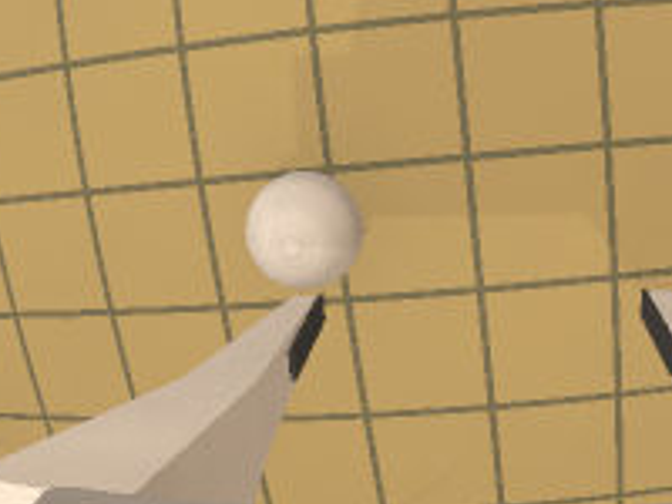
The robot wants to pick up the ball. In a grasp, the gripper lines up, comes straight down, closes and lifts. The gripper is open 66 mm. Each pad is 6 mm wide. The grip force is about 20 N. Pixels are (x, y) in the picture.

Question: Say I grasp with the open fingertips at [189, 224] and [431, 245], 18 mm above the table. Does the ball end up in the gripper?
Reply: Yes
